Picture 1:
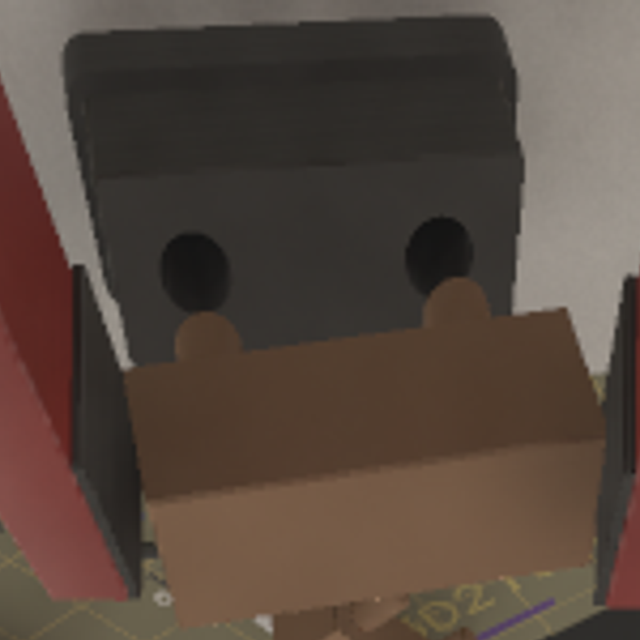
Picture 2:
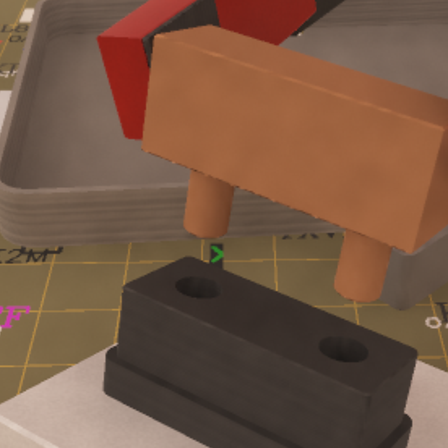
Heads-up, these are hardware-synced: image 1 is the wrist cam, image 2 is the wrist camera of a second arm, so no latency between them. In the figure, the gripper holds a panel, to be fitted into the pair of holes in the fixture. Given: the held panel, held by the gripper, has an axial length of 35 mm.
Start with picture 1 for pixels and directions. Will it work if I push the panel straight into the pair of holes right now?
Not yet. Turn the panel 2° clockwise, as seen from its tail end. Then push it straight in.
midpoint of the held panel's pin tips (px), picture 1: [332, 328]
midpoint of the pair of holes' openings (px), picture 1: [318, 266]
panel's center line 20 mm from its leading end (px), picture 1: [361, 443]
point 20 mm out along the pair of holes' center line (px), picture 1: [341, 374]
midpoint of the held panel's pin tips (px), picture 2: [278, 260]
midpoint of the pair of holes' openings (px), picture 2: [268, 317]
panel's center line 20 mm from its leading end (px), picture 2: [298, 156]
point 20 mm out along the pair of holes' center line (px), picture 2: [284, 217]
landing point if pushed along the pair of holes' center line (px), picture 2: [268, 317]
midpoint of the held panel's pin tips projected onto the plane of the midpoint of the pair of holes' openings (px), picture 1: [319, 266]
